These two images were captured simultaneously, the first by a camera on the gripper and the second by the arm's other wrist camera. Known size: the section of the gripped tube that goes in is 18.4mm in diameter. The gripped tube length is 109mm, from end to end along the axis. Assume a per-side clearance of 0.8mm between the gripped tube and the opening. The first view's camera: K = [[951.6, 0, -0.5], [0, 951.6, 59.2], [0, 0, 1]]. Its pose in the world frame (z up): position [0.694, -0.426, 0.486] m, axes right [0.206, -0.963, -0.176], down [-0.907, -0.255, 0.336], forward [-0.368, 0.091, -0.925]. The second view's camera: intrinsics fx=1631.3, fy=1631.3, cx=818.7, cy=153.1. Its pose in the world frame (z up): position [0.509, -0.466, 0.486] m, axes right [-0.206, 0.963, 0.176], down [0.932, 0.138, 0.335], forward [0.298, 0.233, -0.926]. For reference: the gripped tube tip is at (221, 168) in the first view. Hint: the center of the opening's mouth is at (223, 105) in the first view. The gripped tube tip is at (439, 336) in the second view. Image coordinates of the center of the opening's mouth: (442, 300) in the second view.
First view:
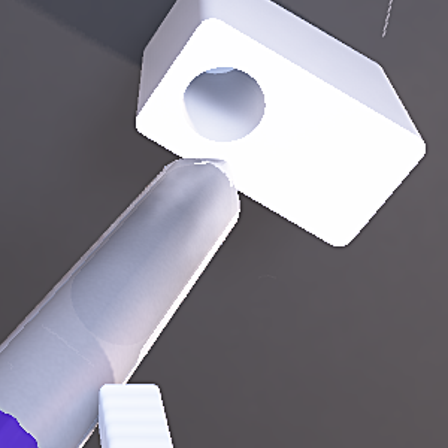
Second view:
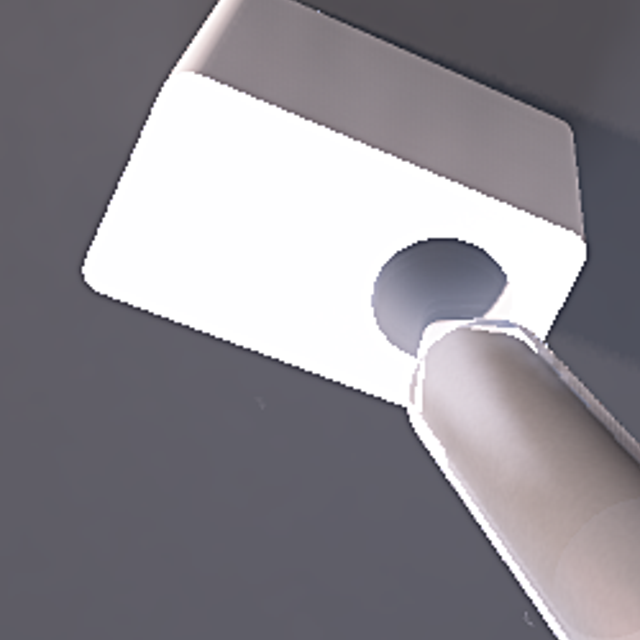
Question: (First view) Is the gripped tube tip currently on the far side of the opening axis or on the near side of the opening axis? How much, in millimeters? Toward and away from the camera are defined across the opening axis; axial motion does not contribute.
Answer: far side, 5.4 mm
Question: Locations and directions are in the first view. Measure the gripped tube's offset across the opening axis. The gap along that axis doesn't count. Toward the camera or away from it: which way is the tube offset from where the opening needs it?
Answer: Away
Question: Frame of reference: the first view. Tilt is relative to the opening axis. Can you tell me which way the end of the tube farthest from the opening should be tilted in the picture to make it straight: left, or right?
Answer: Right
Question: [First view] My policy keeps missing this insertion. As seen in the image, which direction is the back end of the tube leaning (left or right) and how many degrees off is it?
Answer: Left, 20 degrees
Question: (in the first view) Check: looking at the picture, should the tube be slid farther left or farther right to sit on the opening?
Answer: Farther right
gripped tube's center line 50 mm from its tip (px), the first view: (134, 276)
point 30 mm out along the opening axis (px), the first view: (229, 158)
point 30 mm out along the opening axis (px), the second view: (433, 399)
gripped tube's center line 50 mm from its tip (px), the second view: (587, 520)
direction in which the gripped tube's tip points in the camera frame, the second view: [-0.50, -0.29, 0.81]
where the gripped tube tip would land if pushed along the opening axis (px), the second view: (446, 264)
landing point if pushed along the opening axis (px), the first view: (217, 125)
